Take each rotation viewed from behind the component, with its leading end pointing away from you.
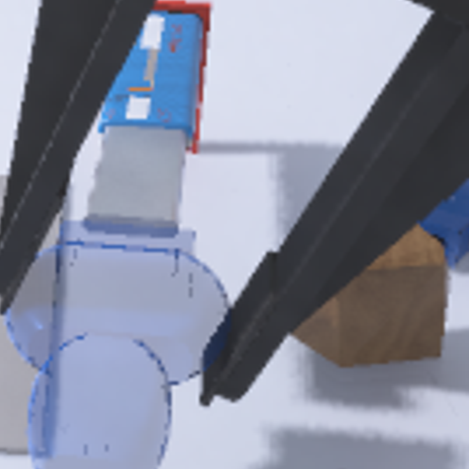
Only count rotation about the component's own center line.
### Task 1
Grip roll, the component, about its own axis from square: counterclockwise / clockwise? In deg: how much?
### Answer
Counterclockwise, 23 deg
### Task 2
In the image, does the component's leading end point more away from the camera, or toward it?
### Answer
Away
